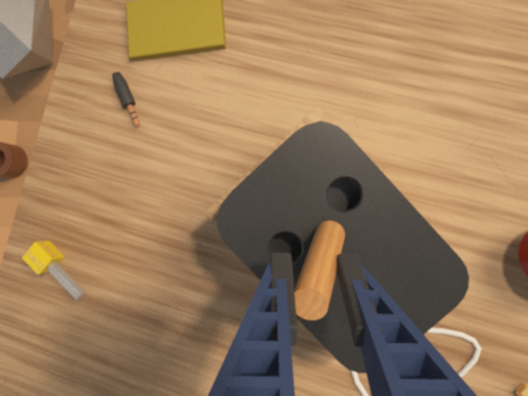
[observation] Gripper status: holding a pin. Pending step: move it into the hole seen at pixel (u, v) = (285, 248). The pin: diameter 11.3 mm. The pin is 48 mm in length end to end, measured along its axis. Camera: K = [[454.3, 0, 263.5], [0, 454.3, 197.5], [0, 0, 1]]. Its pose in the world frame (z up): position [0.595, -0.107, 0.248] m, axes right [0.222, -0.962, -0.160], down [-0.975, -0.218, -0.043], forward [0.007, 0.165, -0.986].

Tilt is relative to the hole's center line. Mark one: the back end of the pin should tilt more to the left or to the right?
right
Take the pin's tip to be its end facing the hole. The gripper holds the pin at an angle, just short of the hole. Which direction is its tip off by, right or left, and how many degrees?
Right, 14 degrees
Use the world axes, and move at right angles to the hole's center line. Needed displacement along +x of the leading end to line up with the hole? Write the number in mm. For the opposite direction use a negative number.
-10.7
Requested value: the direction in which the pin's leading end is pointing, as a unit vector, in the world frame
[0.42, -0.02, -0.91]
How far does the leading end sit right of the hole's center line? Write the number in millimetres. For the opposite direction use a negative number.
17.6
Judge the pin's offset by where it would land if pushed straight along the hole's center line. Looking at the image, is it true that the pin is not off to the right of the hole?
No
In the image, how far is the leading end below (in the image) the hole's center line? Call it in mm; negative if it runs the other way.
-7.0
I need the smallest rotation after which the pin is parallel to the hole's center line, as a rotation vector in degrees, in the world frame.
[11, 18, 5]
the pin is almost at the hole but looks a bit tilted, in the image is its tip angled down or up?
its tip is angled up.
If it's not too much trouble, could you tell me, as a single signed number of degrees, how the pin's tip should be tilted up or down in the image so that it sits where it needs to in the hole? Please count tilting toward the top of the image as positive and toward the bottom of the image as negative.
-15°
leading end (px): [330, 233]
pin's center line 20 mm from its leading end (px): [323, 258]
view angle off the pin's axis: 27°
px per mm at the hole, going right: 2.5
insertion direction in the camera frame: [0.01, -0.12, 0.99]
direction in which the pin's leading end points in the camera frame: [0.26, -0.37, 0.89]
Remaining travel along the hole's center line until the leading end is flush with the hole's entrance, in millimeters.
Can't tell exactly when looking along the axis: probably 0 to 8 mm. A look from the side would help.
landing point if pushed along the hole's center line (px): [329, 232]
